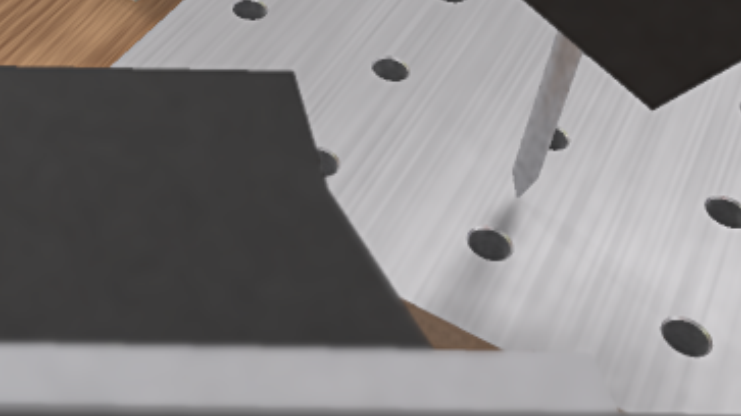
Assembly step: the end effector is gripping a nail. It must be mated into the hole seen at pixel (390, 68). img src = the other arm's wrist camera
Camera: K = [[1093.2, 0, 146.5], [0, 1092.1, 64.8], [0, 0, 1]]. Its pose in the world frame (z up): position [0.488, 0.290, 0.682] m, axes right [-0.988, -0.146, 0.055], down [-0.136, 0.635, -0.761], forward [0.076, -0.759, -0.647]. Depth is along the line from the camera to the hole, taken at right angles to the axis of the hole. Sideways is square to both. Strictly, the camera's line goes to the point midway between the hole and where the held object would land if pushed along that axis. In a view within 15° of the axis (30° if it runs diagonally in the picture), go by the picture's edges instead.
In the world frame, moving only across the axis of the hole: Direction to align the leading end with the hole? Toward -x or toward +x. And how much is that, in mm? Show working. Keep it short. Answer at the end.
Move to the right ≈ -20.2 mm, along [-0.97, 0.26, 0.00]
Move further from the camera ≈ 17.4 mm, along [-0.26, -0.97, 0.00]
x: -20.2 × -0.97 + 17.4 × -0.26 = 15.1 mm
So: 15.1 mm +x
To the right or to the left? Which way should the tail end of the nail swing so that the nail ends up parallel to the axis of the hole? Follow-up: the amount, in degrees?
3° right
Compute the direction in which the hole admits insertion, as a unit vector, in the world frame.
[0.00, 0.00, -1.00]
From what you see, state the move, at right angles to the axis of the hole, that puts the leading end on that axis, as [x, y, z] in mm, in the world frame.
[15.0, -22.1, 0.0]
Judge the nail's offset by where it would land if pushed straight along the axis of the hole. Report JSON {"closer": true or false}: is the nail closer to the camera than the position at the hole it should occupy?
{"closer": true}
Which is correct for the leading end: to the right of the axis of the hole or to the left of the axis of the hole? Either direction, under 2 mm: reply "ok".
right
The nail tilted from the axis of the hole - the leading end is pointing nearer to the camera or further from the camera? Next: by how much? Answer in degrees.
8° further
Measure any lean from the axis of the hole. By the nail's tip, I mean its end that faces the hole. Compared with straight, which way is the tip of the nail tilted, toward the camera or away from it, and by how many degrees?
Away from the camera, 8°
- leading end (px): (517, 195)
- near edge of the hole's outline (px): (386, 78)
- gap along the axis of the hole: 0.5 mm
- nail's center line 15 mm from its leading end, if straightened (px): (553, 106)
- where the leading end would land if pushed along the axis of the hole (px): (516, 198)
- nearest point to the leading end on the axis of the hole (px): (391, 66)
